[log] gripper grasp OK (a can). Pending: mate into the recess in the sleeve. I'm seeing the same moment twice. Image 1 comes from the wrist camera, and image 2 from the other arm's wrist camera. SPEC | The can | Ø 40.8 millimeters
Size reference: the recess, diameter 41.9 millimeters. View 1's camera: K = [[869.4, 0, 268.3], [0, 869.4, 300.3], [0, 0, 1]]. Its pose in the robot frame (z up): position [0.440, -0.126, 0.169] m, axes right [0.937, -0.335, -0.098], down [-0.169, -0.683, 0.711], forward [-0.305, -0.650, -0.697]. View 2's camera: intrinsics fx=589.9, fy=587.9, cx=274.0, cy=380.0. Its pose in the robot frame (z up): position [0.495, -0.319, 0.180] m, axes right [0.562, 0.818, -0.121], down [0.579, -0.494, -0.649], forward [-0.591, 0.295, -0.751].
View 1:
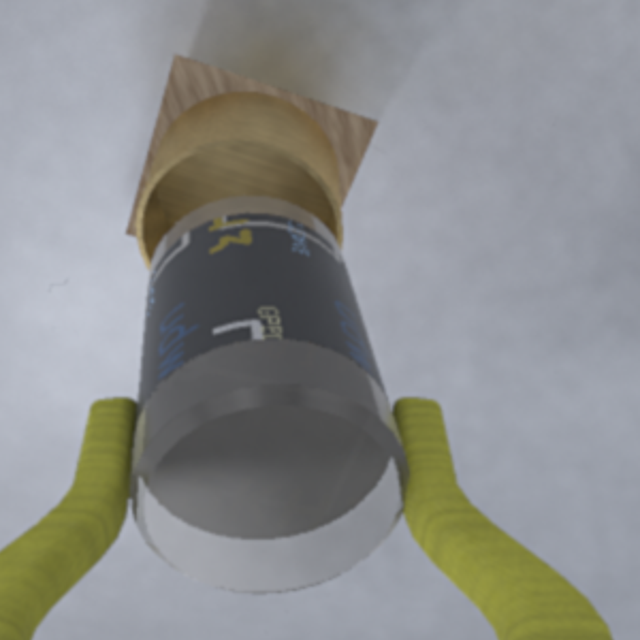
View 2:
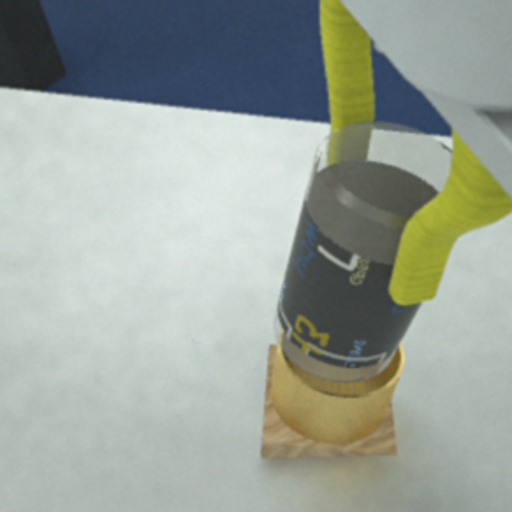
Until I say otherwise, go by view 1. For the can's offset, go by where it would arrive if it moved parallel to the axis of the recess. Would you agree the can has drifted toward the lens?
No

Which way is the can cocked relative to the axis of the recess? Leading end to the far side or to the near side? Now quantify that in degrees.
far side, 4°

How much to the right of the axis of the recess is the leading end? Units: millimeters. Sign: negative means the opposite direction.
2.8

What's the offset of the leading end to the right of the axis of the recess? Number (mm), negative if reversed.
2.8
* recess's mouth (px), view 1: x=239, y=236
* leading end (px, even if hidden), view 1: x=247, y=281
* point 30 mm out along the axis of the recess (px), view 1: x=229, y=317
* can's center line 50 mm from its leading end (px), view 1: x=265, y=439
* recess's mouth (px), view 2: x=341, y=348
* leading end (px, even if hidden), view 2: x=333, y=334
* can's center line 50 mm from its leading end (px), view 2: x=380, y=215
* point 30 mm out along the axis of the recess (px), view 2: x=357, y=281
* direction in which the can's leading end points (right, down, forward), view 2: [-0.16, 0.56, 0.81]
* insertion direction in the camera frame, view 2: [-0.09, 0.64, 0.76]
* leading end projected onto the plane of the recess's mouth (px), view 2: x=328, y=354
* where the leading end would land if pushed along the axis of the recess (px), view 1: x=250, y=257

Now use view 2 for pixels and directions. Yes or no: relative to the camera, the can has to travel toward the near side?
No

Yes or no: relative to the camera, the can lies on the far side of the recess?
No

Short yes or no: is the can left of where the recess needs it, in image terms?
Yes

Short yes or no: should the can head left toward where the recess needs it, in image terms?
No
